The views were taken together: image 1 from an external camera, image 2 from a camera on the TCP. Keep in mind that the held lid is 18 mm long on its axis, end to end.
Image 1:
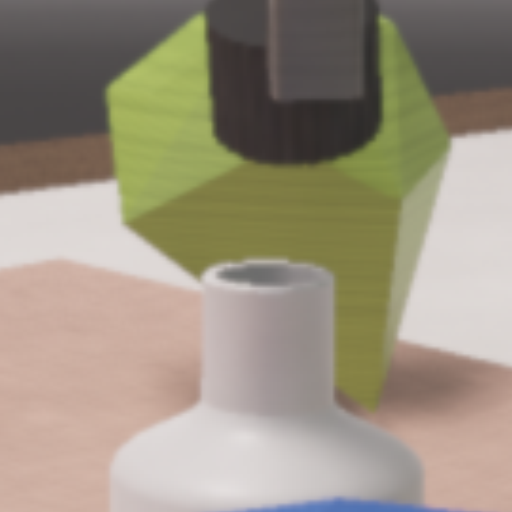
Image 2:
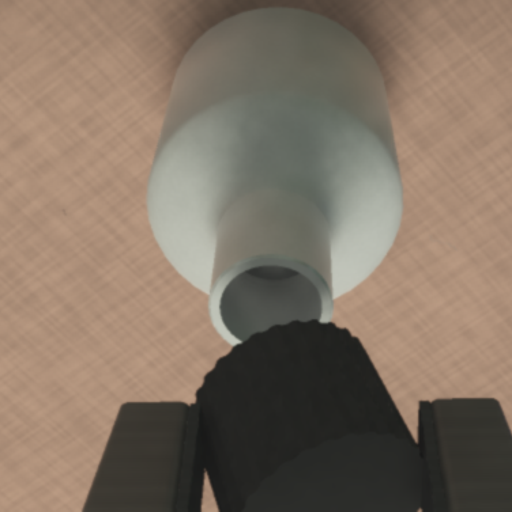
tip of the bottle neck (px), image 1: (268, 274)
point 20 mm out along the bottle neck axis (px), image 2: (266, 409)
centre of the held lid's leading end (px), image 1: (297, 124)
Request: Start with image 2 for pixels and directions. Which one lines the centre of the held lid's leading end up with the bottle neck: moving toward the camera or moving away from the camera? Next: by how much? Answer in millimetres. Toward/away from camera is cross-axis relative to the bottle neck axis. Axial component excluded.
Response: 4 mm away
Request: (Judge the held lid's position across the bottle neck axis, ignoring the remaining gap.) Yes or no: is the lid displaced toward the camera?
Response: Yes
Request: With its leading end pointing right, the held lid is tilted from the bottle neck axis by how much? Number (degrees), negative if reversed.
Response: -20
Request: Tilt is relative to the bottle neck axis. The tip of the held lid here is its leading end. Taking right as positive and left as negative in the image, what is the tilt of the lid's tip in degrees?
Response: -20°
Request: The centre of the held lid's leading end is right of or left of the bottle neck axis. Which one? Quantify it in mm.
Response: 2 mm right
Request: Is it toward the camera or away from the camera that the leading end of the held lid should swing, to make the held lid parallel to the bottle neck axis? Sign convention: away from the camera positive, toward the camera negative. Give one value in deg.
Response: 4
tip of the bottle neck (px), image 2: (270, 308)
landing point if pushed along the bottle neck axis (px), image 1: (296, 277)
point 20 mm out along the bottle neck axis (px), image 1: (268, 131)
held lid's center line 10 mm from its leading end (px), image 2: (309, 457)
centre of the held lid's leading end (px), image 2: (282, 393)
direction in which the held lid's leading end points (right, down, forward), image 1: [0.07, 0.89, 0.45]
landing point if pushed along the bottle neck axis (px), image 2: (284, 286)
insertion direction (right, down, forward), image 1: [0.00, 0.99, 0.12]
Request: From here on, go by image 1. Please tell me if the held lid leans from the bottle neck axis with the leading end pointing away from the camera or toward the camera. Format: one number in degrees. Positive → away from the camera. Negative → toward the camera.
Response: 20
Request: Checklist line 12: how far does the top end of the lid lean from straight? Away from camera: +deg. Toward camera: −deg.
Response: -20°
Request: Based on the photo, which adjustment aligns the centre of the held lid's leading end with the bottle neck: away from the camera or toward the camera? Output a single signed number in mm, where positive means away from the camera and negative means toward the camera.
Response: 2
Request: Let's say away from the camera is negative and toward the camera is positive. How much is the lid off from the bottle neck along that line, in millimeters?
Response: +2 mm
